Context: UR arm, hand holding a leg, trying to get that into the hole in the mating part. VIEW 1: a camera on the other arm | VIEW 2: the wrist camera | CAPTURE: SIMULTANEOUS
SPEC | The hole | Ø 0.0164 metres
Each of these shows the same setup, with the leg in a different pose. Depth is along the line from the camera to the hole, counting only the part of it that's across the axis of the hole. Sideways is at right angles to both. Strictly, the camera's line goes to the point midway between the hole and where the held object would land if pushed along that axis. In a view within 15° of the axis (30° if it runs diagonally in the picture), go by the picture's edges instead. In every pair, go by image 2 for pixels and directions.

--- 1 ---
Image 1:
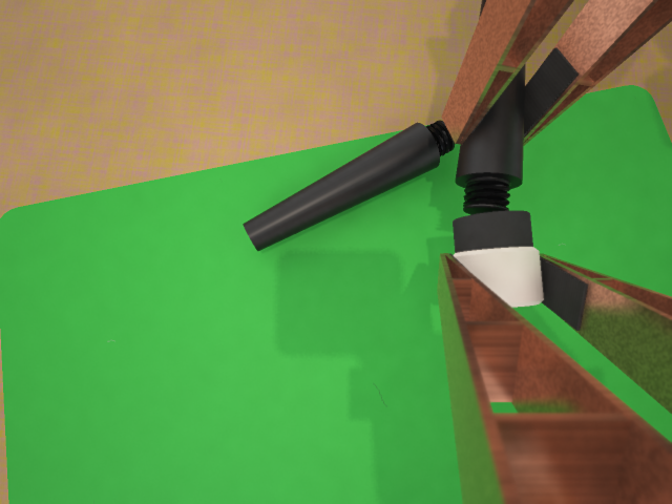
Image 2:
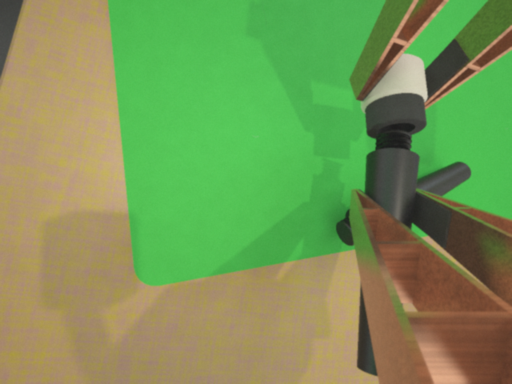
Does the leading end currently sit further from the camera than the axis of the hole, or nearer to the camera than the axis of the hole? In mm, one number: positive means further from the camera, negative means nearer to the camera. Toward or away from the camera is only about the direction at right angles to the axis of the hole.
2.0

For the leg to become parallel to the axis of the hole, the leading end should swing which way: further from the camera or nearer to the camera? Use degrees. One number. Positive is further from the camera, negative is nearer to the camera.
-6.6

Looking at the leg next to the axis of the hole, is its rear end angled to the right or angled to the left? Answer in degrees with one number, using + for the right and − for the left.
-8.2

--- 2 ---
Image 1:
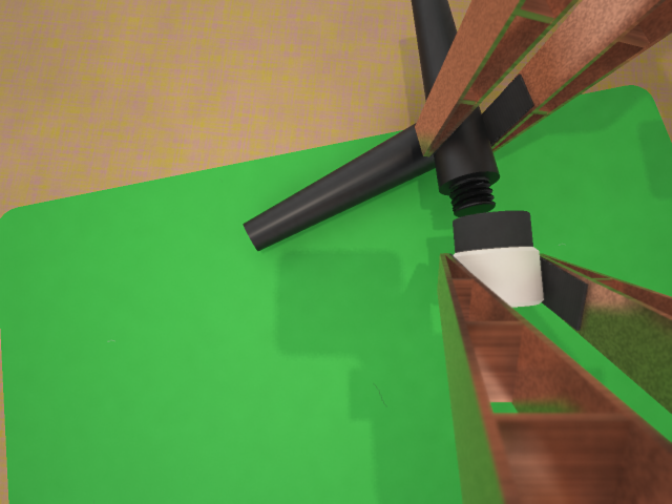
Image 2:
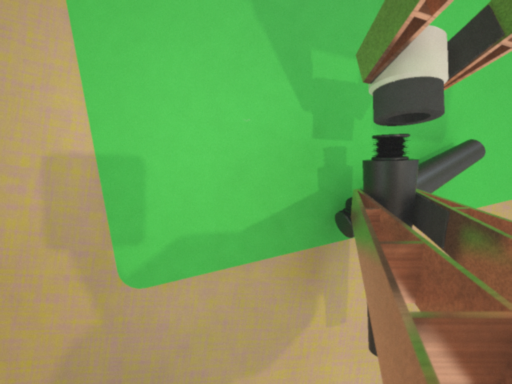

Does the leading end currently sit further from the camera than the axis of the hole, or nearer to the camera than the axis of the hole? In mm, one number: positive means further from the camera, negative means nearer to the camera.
8.4

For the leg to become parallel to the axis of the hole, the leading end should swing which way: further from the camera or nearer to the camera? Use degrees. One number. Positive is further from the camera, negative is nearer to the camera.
8.9

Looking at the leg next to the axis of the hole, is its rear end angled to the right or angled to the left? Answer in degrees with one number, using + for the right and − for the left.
-3.4

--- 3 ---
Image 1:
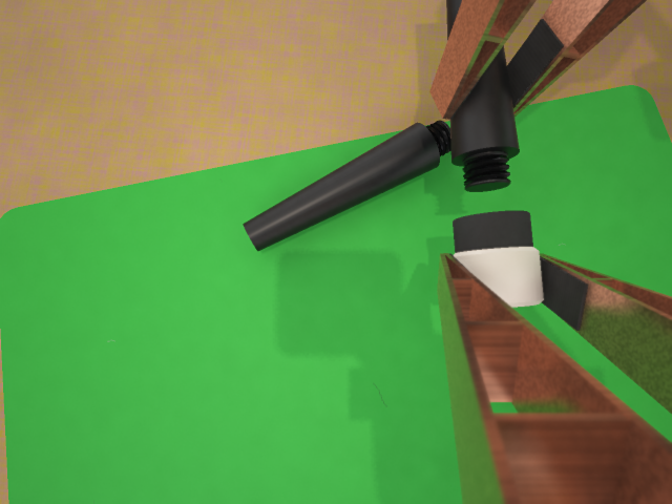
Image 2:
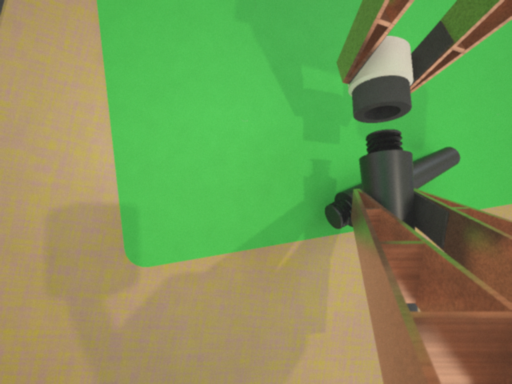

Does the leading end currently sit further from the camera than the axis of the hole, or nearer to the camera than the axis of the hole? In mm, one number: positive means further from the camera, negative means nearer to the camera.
0.0

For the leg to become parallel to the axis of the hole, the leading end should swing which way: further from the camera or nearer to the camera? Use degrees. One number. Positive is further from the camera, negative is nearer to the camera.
0.0

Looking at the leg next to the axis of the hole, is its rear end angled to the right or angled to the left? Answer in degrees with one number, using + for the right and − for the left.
0.0

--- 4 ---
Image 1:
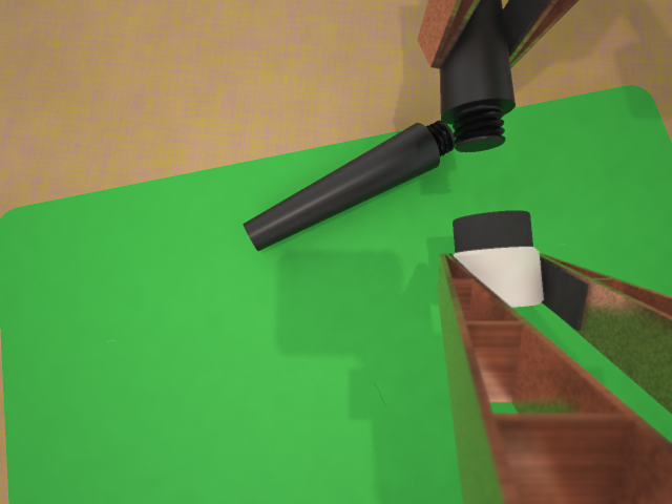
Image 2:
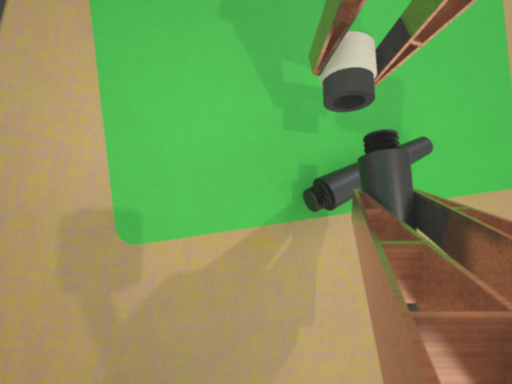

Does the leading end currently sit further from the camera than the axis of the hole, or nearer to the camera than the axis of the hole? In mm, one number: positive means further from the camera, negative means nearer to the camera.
-5.9

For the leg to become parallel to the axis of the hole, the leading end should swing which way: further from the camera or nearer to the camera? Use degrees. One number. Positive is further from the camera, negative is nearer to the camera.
-2.0

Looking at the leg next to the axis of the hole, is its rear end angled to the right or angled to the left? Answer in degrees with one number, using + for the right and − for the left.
2.4
